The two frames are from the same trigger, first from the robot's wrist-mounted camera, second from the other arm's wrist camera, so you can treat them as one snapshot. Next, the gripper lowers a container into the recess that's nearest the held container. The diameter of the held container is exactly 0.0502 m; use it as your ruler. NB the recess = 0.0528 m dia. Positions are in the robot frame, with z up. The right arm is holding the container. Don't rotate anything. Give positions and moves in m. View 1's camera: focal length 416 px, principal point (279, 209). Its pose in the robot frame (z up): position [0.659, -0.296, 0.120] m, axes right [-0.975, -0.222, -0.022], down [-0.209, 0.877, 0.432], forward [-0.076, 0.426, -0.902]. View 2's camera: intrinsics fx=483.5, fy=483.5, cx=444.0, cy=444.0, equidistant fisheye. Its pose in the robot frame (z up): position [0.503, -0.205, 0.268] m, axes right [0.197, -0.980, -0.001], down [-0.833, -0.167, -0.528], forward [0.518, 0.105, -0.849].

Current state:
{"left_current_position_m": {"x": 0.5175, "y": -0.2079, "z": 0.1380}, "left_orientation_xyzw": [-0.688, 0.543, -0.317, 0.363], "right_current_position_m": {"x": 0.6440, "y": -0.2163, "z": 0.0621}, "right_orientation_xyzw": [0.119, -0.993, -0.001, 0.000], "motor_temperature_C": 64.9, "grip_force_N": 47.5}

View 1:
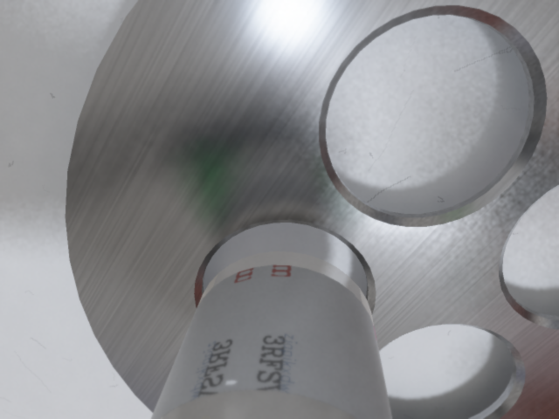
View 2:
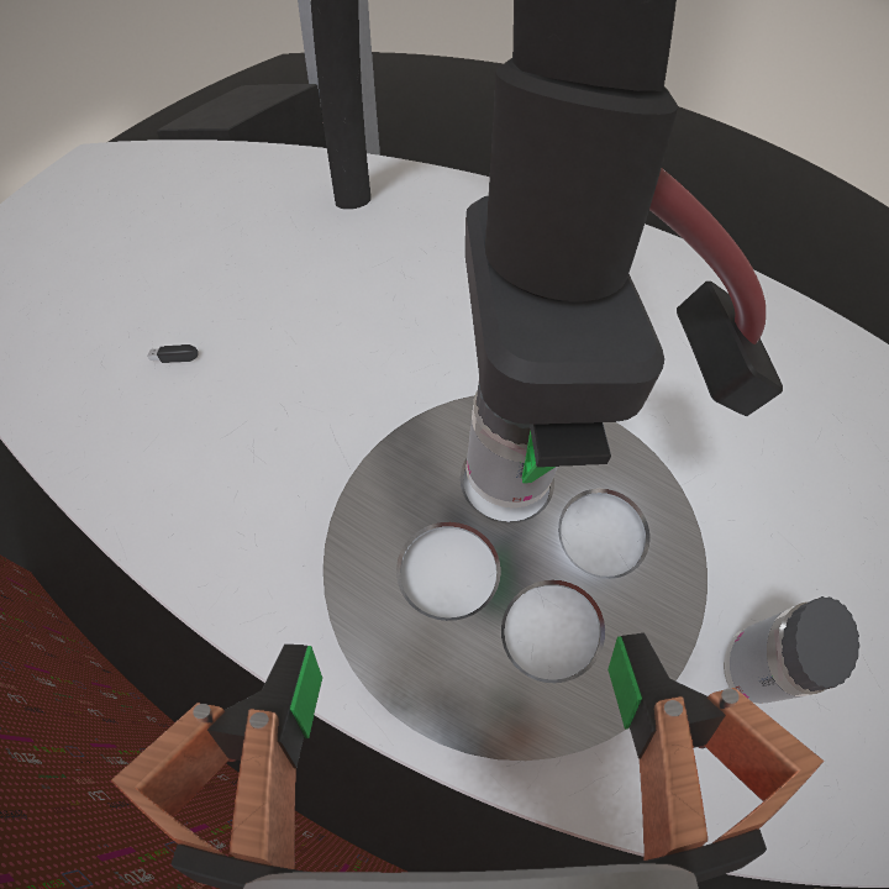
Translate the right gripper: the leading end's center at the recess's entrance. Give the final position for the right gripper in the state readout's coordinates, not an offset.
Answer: {"x": 0.6441, "y": -0.2165, "z": 0.0519}
